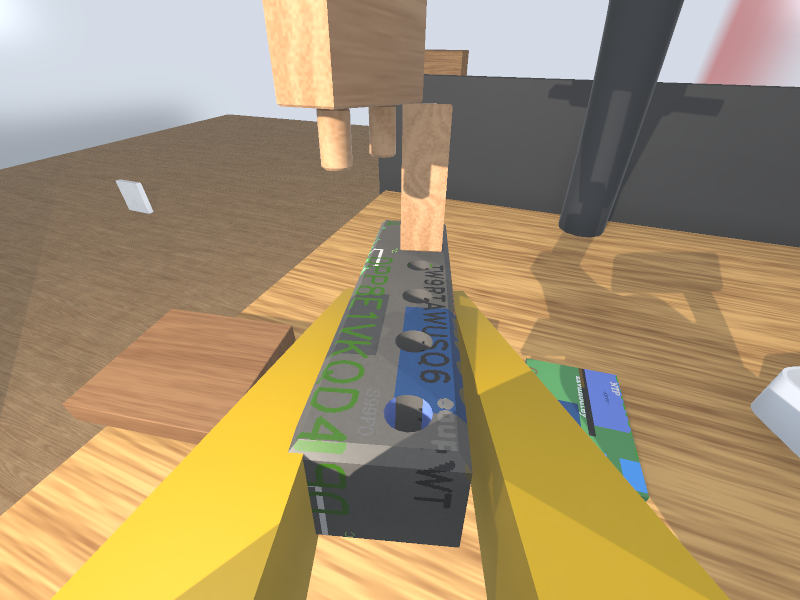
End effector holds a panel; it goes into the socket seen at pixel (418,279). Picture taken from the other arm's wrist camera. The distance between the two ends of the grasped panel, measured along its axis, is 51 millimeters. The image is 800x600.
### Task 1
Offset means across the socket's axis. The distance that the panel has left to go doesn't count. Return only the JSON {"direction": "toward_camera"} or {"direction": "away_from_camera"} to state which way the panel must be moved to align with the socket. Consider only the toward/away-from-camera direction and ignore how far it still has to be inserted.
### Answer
{"direction": "toward_camera"}
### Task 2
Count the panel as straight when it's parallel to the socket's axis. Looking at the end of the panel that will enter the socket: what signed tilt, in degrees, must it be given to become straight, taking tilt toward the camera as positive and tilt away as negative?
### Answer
2.2°
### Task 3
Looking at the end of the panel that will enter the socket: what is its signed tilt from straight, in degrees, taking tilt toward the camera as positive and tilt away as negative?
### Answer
-2.2°
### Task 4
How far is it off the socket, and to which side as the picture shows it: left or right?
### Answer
13.7 mm to the left
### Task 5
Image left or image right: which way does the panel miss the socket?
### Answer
Image left
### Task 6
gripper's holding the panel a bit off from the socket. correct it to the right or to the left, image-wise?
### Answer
to the right
